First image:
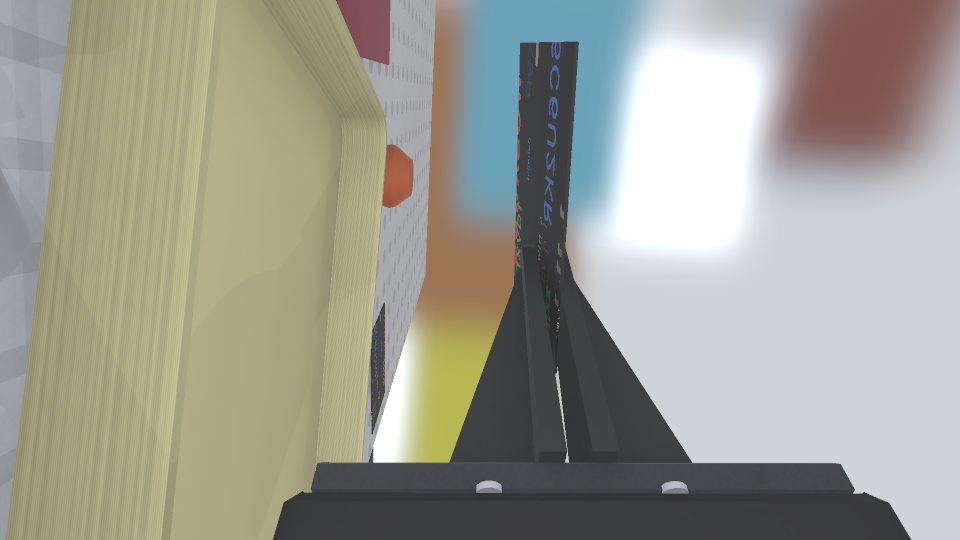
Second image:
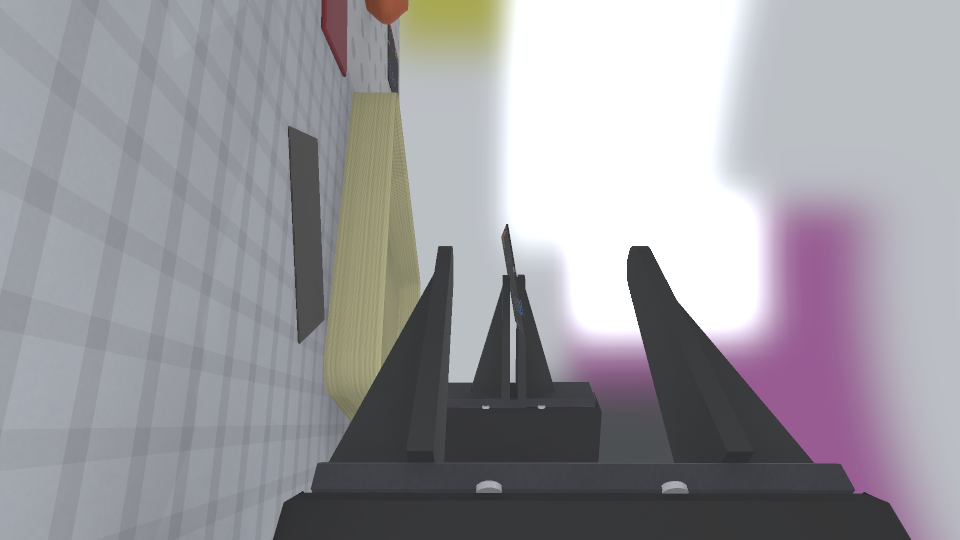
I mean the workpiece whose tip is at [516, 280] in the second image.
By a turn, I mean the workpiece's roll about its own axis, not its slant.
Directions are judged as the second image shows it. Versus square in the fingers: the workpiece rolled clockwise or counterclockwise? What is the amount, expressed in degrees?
9° counterclockwise
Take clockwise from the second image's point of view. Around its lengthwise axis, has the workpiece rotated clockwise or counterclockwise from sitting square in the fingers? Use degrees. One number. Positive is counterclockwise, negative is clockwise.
9
